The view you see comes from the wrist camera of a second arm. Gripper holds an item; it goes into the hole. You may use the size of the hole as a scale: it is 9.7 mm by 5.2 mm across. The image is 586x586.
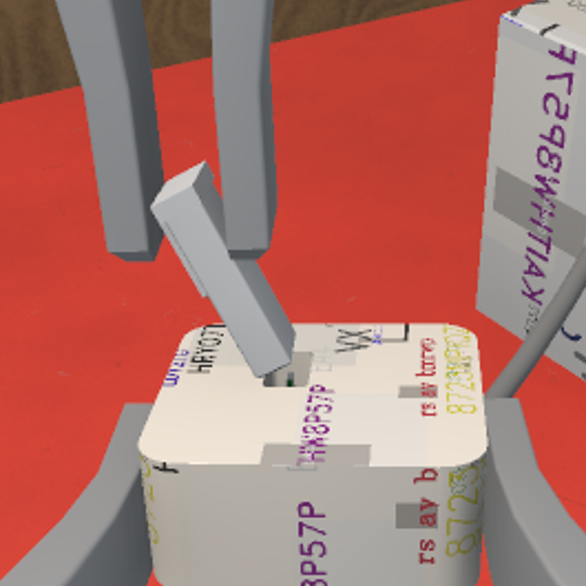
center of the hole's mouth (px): (288, 368)
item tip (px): (277, 356)
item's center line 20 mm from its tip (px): (188, 200)
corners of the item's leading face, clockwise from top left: (263, 349), (297, 333), (292, 364), (256, 380)
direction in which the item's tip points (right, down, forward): [0.47, 0.78, 0.42]
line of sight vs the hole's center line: 65°
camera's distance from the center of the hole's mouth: 13.3 cm
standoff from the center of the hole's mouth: 2.0 mm
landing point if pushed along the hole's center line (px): (278, 372)
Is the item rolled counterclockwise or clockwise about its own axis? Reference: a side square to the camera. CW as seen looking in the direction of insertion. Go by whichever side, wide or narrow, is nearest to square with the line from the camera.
clockwise
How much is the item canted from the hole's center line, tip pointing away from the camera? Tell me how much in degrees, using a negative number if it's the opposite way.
-4
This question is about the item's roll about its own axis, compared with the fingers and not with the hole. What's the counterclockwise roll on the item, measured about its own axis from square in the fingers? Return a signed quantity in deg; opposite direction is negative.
0
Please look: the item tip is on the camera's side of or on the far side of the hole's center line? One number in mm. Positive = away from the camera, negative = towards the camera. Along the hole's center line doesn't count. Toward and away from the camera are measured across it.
-0.9
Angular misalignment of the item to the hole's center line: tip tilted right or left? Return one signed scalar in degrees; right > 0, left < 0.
26
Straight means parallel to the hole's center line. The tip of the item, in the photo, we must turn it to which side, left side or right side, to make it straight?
left
